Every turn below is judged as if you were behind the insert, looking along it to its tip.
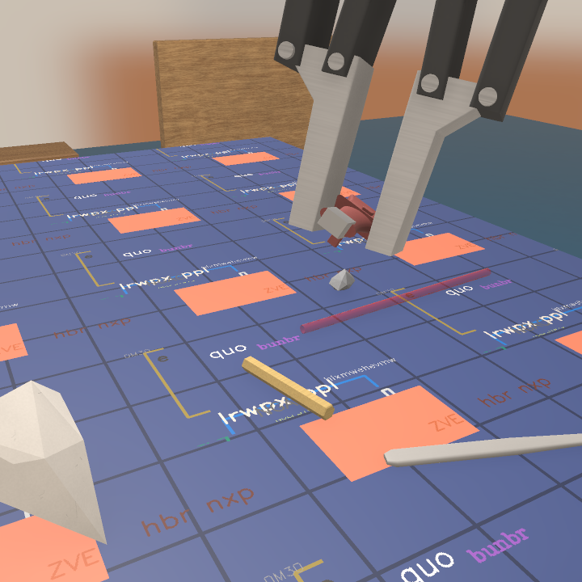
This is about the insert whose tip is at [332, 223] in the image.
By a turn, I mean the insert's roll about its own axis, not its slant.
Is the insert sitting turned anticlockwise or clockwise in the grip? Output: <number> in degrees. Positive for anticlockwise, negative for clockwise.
20
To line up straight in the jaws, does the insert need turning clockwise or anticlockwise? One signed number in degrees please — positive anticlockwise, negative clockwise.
-20
